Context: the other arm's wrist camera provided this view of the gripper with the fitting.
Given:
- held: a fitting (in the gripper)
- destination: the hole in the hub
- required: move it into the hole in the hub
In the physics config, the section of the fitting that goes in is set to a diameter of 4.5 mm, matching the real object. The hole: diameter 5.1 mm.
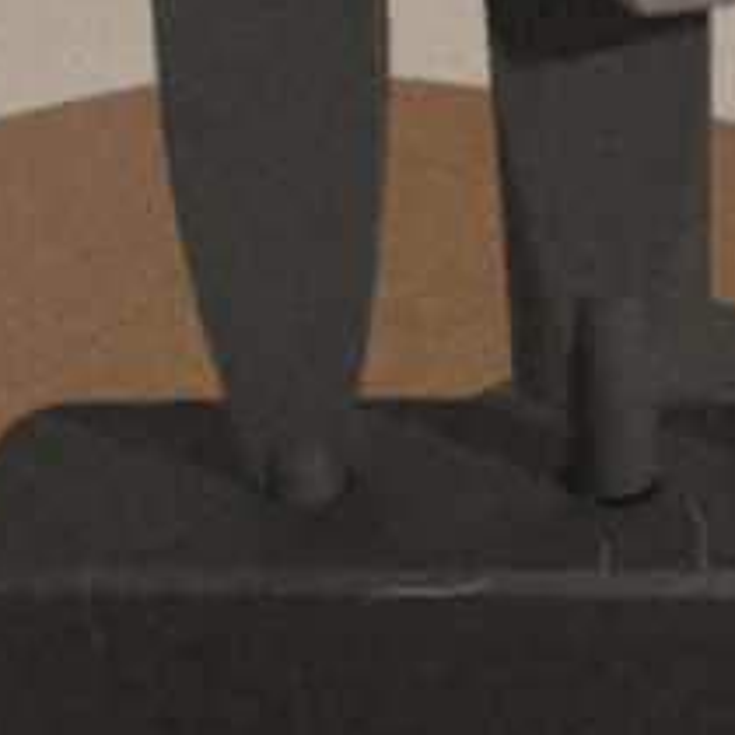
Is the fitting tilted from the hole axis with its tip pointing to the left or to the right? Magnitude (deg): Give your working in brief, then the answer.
Tip at (613, 476)
20 mm back along its center line: (599, 108)
If it were straight, that would be at (630, 108)
The difference has a component of 31.4 px to the left
At about 21.63 px/mm, that's 31.4 / 21.63 = 1.5 mm
Its tail end leans asin(1.5 / 20) = 4° that way, so its tip points to the right
Final answer: Right, 4°
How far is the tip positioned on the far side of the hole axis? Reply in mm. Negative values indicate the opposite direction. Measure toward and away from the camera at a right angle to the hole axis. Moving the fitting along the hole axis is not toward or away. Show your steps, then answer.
Tip at (613, 476), hole at (611, 479)
Gap along the axis ≈ 0.3 mm
Pushed straight in, it lands at (613, 480)
Its miss has a component of 1.1 px nearer to the camera
Scale that way ≈ 9.6 px/mm
Offset = 1.1 / 9.6 = 0.1 mm
Final answer: -0.1
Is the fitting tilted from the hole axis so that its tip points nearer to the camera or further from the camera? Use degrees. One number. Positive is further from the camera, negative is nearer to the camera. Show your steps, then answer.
If it were straight, the fitting would be seen about 60° from end-on
It's seen about 60° from end-on
Its tail end leans 60 - 60 = 0°
Final answer: 0
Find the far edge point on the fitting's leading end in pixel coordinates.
(614, 456)
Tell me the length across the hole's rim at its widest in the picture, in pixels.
96 px
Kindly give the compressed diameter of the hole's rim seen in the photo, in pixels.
48 px
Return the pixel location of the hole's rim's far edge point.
(612, 456)
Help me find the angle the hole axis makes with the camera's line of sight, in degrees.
60°
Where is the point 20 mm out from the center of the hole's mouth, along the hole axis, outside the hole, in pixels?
(629, 113)
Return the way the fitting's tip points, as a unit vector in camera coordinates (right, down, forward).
[0.05, 0.79, 0.61]
